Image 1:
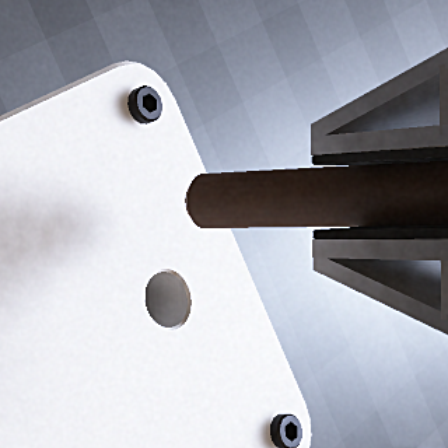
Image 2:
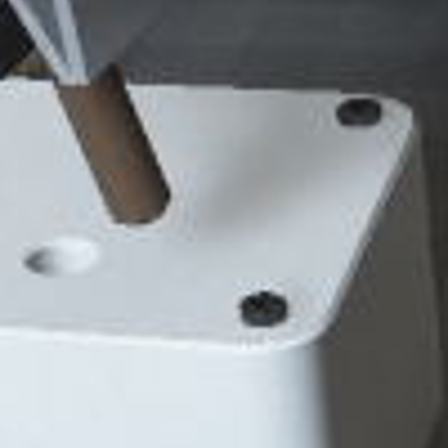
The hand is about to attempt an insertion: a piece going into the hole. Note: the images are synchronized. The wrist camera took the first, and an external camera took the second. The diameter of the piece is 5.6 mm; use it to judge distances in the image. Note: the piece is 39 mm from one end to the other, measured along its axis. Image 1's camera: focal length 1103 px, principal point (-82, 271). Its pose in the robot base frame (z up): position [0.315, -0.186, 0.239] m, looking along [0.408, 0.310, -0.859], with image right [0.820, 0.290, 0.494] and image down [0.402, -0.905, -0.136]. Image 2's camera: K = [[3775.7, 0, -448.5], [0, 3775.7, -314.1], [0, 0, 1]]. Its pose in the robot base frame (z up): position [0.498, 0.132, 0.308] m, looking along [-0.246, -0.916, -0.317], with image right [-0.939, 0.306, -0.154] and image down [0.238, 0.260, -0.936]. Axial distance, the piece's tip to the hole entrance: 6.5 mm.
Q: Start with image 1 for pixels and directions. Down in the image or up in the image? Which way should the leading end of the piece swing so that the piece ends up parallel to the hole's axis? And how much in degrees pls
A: down, 10.6 degrees

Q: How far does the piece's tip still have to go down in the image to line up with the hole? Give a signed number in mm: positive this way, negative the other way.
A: 9.5

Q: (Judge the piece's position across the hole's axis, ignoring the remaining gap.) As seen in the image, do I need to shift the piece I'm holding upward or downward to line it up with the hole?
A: downward

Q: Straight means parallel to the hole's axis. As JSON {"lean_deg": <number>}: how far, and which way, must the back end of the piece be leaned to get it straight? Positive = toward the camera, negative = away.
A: {"lean_deg": 10.6}

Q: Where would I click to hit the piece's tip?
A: (195, 201)

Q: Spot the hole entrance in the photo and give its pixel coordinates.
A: (168, 299)

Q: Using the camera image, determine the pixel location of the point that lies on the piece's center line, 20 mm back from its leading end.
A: (386, 194)

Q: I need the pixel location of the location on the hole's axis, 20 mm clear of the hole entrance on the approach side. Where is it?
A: (317, 274)

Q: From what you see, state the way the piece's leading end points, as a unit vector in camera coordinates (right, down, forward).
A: [-0.67, -0.02, 0.74]

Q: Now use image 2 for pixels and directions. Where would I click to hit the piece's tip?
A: (144, 213)

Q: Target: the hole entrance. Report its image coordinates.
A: (61, 256)

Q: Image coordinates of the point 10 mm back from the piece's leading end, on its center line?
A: (102, 116)

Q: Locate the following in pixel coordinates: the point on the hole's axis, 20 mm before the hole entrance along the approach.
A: (35, 50)

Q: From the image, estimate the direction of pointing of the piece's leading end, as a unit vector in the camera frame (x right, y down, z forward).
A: [0.40, 0.86, 0.32]

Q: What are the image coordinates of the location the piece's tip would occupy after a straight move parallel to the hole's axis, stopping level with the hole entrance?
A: (152, 280)

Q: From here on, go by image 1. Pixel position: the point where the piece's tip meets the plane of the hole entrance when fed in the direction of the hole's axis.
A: (153, 212)

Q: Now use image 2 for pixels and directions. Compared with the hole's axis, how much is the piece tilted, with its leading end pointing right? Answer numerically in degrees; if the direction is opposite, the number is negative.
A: 14.7

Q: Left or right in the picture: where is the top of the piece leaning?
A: Left
